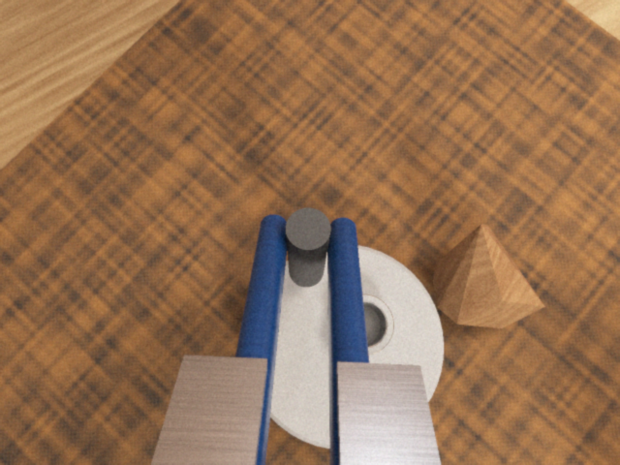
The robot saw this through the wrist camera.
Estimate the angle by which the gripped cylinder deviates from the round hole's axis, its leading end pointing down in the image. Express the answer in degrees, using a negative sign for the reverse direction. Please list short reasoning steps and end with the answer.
Leading end at (306, 270)
30 mm back along its center line: (307, 247)
If it were straight, that would be at (305, 260)
The difference has a component of 13.0 px up in the image
At about 2.74 px/mm, that's 13.0 / 2.74 = 4.7 mm
Its rear end leans asin(4.7 / 30) = 9° that way, so its leading end points down in the image
Answer: 9
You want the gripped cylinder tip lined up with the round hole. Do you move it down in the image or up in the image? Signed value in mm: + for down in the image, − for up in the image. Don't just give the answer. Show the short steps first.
Leading end at (306, 270), round hole at (364, 324)
Gap along the axis ≈ 1.3 mm
Pushed straight in, it lands at (306, 270)
Its miss has a component of 53.8 px up in the image
Scale that way ≈ 2.42 px/mm
Offset = 53.8 / 2.42 = 22.2 mm
Answer: 22.2
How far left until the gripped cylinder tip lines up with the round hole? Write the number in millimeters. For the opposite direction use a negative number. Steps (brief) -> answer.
Leading end at (306, 270), round hole at (364, 324)
Gap along the axis ≈ 1.3 mm
Pushed straight in, it lands at (306, 270)
Its miss has a component of 57.2 px left
Scale that way ≈ 2.41 px/mm
Offset = 57.2 / 2.41 = 23.7 mm
Answer: -23.7
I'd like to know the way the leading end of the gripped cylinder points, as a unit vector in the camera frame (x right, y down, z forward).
[-0.02, 0.34, 0.94]
